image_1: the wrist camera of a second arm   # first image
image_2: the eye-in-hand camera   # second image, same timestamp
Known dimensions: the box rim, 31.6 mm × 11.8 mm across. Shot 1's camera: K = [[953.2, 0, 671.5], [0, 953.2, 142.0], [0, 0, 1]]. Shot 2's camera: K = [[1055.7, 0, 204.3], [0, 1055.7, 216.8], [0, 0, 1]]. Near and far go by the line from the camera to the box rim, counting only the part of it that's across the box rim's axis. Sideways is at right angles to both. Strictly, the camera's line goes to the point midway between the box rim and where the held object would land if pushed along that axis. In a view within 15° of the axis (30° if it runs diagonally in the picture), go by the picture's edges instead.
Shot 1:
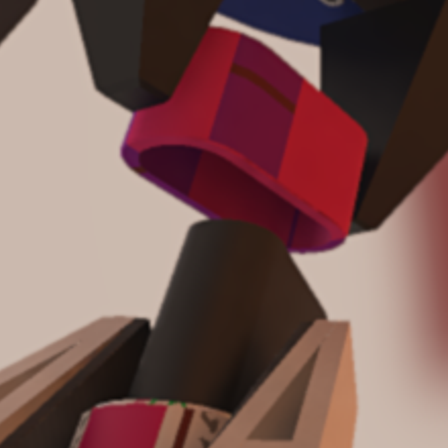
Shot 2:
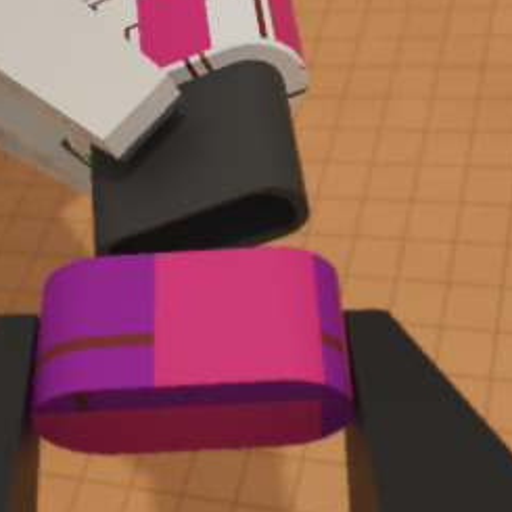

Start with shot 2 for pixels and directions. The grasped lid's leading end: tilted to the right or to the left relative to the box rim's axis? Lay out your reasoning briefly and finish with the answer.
Leading end at [190, 289]
10 mm back along its center line: [191, 359]
If it were straight, that would be at [197, 357]
The difference has a component of 6.1 px to the left
At about 8.25 px/mm, that's 6.1 / 8.25 = 0.7 mm
Its back end leans asin(0.7 / 10) = 4° that way, so its leading end points to the right
=> Right

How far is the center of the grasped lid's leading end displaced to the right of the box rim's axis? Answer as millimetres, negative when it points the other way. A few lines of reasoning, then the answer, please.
Leading end at [190, 289], box rim at [200, 238]
Gap along the axis ≈ 12.5 mm
Pushed straight on, it lands at [183, 212]
Its miss has a component of 14.6 px to the left
Scale that way ≈ 7.32 px/mm
Offset = 14.6 / 7.32 = 2.0 mm
=> -2.0

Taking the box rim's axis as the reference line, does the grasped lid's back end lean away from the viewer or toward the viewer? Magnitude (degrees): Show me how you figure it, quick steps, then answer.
If it were straight, the grasped lid would be seen about 56° from end-on
It's seen about 57° from end-on
Its back end leans 57 - 56 = 1° away from the viewer, so its leading end points toward the viewer
=> 1° away

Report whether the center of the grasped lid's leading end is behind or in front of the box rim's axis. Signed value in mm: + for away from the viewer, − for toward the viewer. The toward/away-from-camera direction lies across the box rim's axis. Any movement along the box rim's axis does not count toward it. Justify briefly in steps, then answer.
Shot 2: leading end at [190, 289], box rim at [200, 238]
Shot 1: leading end at [241, 201], box rim at [262, 278]
Let g be the gap along the axis, d the offset away from shot 2's camera, and s the offset to the right in shot 2
s ≈ -2.0 mm
In shot 2 it looks 6.3 mm out along the axis: 0.8 g + 0.6 d + 0.01 s = 6.3
In shot 1 it looks -5.7 mm across the axis (right is positive): 0.7 d + 0.72 s = -5.7
Solving: g = 12.5 mm, d = -6.1 mm
=> -6.1

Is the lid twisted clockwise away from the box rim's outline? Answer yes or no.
Yes

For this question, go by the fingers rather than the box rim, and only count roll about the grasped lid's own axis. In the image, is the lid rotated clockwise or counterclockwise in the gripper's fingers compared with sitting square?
counterclockwise

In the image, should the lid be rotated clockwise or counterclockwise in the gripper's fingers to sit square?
clockwise
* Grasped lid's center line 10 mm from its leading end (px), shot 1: [257, 143]
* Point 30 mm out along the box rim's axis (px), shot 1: [313, 106]
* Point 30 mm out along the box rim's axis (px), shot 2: [222, 434]
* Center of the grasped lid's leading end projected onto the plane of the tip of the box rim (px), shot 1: [216, 278]
